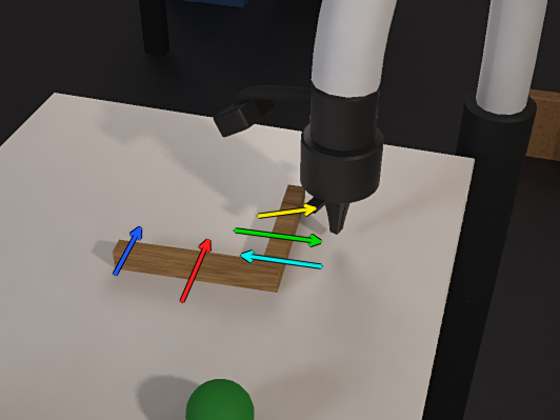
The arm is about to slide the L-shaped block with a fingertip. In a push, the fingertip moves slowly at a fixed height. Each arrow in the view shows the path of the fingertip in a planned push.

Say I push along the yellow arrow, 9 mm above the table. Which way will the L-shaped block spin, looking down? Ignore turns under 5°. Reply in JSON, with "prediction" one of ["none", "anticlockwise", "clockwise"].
{"prediction": "clockwise"}
